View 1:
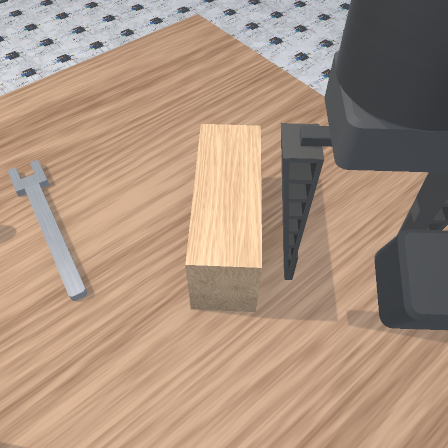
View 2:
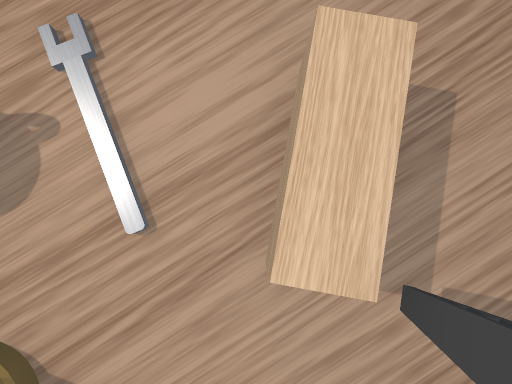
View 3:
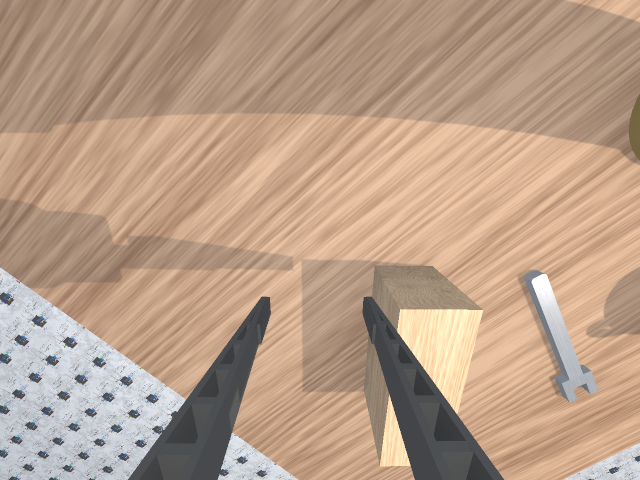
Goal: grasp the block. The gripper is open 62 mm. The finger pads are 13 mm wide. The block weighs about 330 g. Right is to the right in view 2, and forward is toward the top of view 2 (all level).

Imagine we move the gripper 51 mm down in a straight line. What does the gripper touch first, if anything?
Nothing
